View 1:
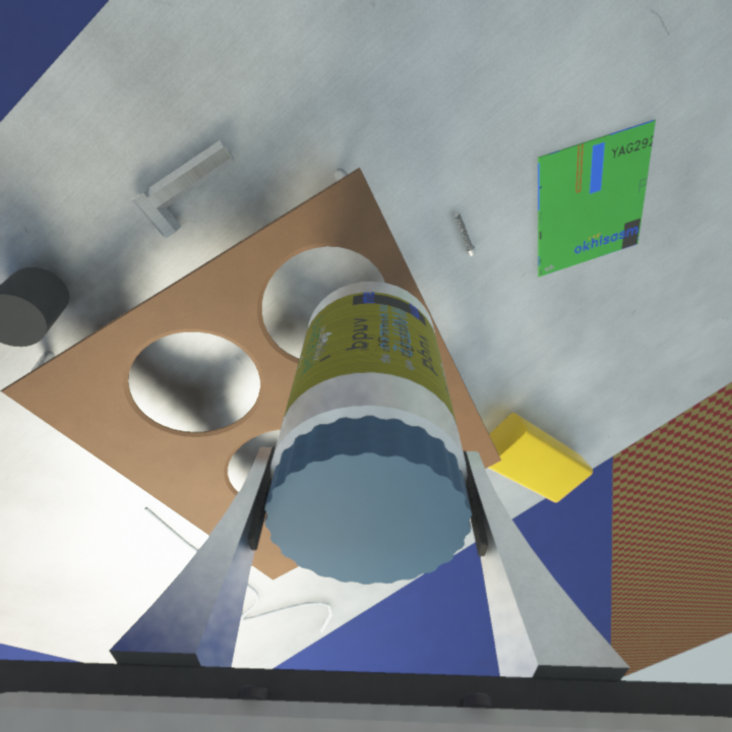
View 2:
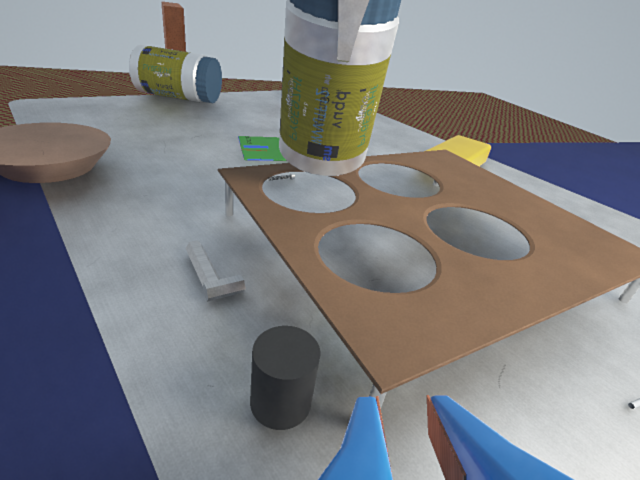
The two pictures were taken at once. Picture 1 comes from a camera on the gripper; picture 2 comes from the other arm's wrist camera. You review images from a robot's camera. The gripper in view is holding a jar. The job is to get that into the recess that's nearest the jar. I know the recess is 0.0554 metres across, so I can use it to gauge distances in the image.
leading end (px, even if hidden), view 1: (370, 338)
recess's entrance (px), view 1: (327, 310)
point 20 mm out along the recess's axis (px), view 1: (335, 332)
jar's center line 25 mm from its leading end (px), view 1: (369, 373)
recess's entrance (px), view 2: (309, 188)
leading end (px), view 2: (322, 151)
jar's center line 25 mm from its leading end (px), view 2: (327, 112)
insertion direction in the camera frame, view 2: [-0.13, 0.83, 0.54]
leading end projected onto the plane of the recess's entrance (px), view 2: (318, 179)
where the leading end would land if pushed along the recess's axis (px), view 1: (360, 318)
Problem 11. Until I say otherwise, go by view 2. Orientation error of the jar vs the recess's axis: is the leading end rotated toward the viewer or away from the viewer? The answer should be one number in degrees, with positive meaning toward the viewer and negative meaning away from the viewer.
-14
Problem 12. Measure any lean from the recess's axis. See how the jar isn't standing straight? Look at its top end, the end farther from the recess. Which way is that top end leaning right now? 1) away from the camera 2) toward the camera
2
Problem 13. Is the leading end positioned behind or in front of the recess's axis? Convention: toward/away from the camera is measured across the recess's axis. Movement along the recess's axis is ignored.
behind
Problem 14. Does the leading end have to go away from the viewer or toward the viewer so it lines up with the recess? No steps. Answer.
toward
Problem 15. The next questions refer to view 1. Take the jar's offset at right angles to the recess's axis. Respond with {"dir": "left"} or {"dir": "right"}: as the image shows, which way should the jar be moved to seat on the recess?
{"dir": "left"}
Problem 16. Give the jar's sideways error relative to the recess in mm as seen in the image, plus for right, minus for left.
+12.1 mm
